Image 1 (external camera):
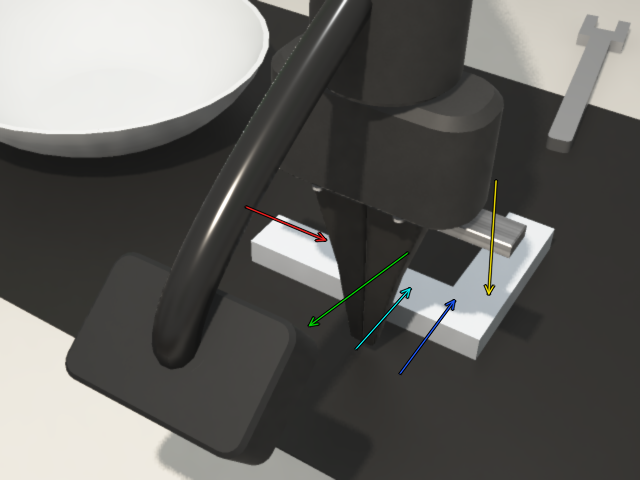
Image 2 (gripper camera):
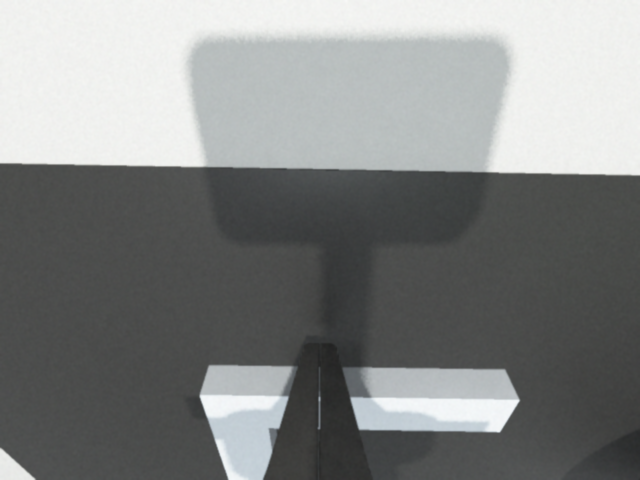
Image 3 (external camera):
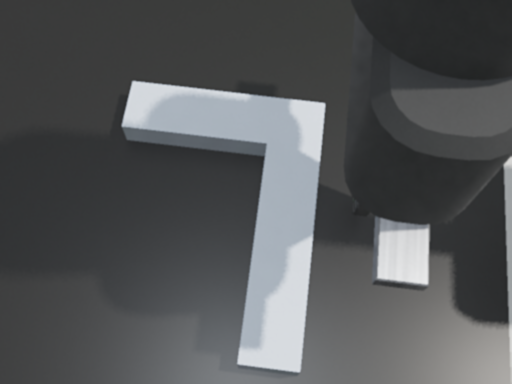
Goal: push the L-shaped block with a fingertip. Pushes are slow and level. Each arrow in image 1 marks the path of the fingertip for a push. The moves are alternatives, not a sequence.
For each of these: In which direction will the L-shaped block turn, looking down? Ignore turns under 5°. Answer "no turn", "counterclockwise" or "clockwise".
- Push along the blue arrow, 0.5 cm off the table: counterclockwise
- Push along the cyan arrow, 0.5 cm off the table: no turn
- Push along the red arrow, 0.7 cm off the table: no turn
